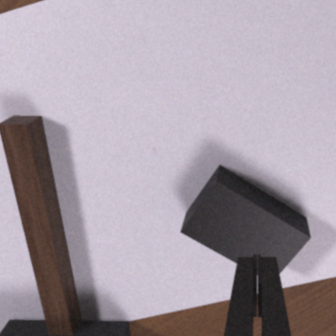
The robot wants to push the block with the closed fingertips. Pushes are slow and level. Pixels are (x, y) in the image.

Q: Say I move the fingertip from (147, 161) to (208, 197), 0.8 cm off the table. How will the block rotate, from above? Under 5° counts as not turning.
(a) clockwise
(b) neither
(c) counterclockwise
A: b
